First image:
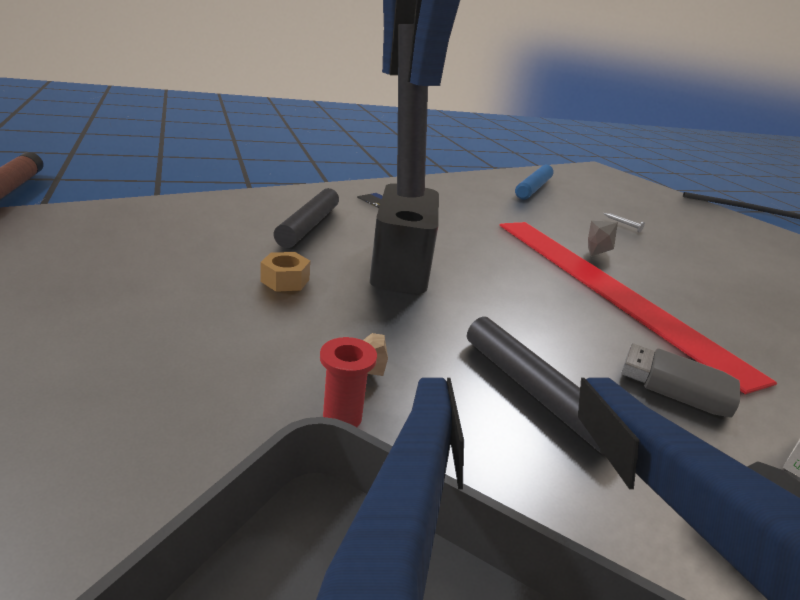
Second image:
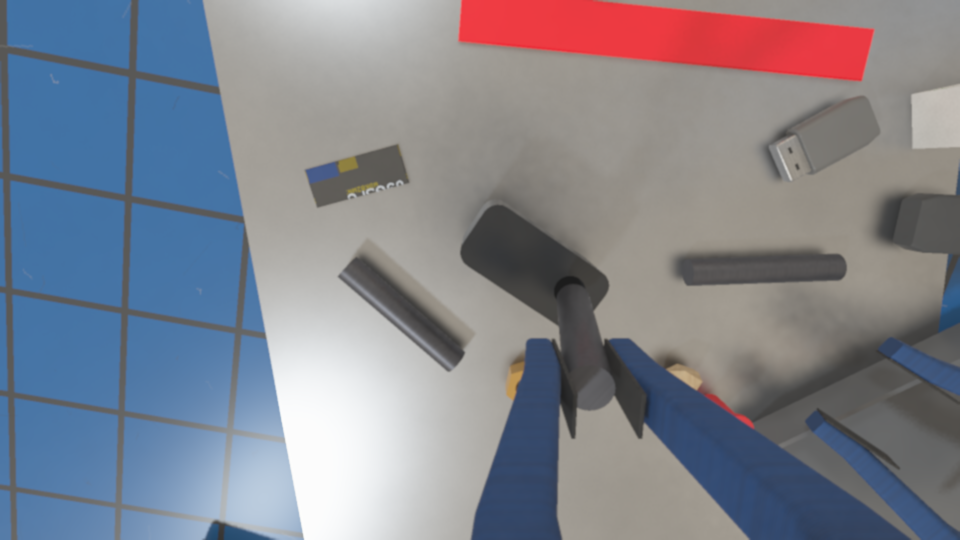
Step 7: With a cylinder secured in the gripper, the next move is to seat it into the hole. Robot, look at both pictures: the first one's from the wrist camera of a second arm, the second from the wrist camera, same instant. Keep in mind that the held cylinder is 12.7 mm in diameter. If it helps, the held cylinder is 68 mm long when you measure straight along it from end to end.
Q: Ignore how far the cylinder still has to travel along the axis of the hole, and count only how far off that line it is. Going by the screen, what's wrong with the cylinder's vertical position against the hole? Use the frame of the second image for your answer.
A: It's low
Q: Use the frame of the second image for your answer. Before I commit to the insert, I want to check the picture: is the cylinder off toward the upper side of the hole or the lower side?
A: It's off toward the lower side in the picture.
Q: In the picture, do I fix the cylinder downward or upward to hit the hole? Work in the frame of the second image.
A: Fix it upward in the picture.
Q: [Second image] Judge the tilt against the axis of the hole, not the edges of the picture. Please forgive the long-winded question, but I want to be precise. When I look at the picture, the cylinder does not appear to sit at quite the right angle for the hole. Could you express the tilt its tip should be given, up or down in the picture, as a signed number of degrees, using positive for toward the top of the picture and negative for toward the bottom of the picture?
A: -3°
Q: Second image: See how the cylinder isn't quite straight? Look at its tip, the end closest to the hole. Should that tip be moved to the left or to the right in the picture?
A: Left
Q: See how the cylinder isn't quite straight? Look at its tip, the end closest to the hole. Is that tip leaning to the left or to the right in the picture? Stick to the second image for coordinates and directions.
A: Right
